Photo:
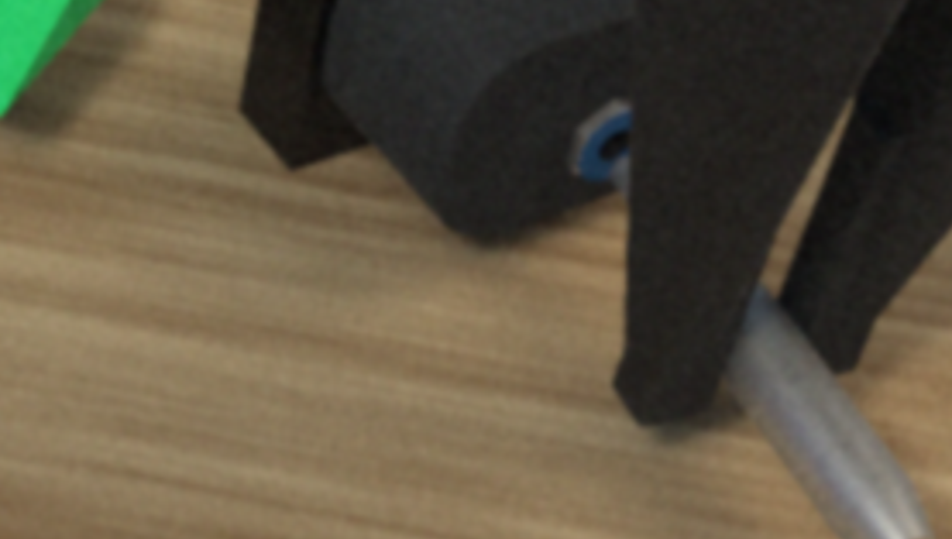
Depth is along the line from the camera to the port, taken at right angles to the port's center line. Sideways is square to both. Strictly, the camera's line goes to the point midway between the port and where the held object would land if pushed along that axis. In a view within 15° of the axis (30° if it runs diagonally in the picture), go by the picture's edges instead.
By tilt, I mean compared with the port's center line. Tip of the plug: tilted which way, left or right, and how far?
5° to the right
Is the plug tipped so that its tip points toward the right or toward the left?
Its tip points toward the right.
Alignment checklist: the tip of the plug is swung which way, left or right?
right
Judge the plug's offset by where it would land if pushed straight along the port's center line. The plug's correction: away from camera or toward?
Toward the camera.
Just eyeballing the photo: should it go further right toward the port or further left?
It should go further right.
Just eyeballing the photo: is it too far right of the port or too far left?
It's too far left.
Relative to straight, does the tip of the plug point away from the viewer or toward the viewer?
away
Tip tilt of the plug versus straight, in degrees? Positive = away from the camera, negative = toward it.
+5°
